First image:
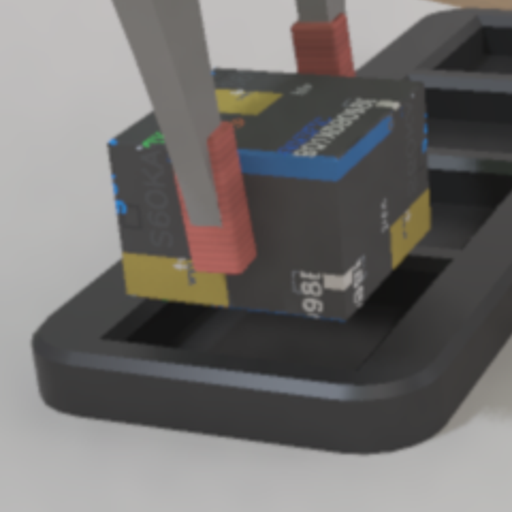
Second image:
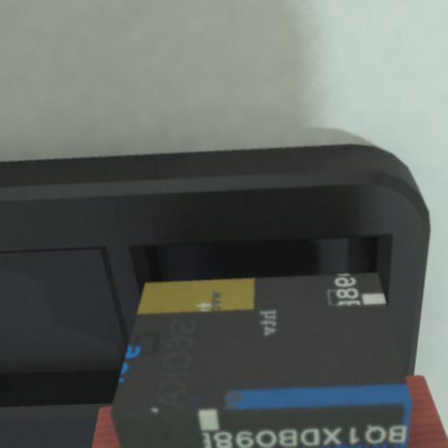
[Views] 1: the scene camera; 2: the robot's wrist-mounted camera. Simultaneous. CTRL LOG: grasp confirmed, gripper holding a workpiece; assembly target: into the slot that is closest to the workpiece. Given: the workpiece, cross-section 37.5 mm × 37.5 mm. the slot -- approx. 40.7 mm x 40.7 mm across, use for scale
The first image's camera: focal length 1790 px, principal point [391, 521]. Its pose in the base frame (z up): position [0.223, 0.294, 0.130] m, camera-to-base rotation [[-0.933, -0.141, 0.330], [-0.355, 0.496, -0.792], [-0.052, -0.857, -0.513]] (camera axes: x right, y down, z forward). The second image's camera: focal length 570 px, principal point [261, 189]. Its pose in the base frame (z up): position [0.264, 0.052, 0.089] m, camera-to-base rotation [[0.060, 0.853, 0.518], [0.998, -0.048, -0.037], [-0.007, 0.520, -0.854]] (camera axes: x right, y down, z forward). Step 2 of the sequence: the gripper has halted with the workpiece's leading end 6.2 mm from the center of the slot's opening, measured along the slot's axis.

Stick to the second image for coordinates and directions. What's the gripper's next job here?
It's lined up and straight, so guide it straight in.

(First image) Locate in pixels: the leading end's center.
[283, 263]

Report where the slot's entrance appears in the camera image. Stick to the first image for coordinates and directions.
[282, 297]

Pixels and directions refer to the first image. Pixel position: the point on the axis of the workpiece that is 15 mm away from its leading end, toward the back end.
[275, 175]

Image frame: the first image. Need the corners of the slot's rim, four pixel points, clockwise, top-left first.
[115, 335], [224, 240], [439, 262], [350, 363]

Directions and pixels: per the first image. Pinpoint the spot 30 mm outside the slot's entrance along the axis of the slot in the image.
[266, 121]

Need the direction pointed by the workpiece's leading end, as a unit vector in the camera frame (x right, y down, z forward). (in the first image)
[0.05, 0.85, 0.52]

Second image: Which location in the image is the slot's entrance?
[267, 335]

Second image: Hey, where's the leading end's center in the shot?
[267, 357]

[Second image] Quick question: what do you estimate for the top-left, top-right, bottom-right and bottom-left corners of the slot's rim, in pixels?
[142, 254], [380, 243], [371, 402], [174, 409]

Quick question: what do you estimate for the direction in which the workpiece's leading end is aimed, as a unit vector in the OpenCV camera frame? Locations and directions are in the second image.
[0.00, -0.52, 0.86]

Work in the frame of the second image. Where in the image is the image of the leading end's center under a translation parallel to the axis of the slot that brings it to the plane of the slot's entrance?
[267, 332]

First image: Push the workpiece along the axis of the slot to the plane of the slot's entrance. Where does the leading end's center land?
[286, 298]
